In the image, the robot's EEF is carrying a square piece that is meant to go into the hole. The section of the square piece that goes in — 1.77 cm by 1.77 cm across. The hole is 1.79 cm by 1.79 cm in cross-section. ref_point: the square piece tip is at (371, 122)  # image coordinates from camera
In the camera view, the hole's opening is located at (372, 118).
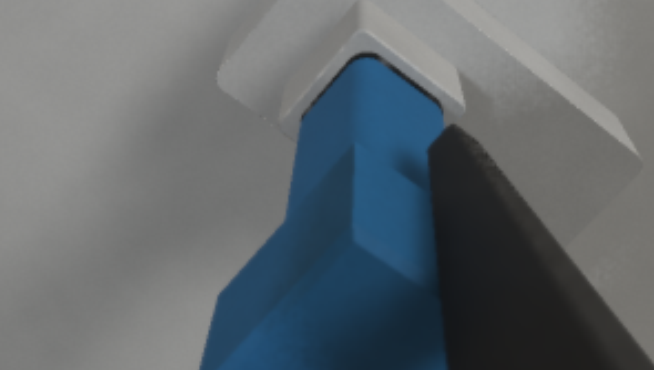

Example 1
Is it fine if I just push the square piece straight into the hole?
Yes. It's lined up and straight, so guide it straight in.
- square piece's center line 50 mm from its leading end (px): (372, 325)
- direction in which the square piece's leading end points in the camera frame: [-0.07, -0.36, 0.93]
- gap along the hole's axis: 2 mm
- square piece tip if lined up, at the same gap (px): (372, 122)
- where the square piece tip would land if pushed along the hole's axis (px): (371, 117)
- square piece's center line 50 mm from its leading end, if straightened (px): (374, 324)
